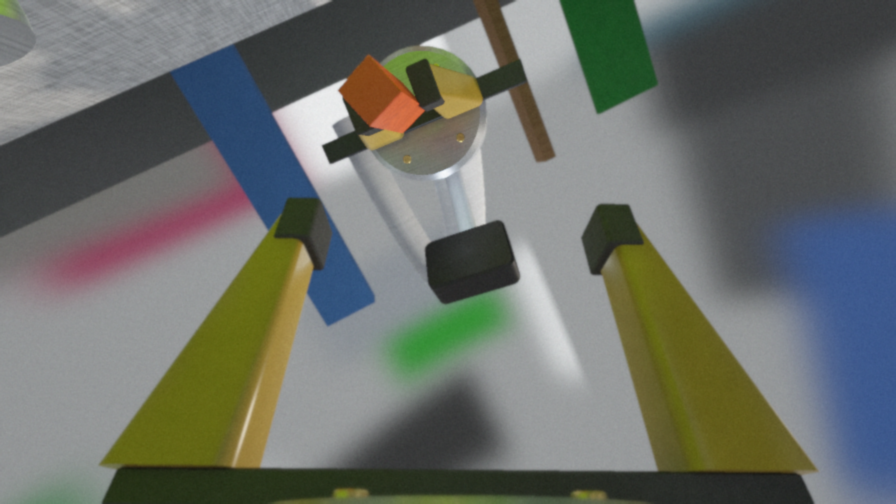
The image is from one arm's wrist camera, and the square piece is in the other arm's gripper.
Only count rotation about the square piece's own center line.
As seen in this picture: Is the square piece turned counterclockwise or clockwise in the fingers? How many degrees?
22 degrees counterclockwise
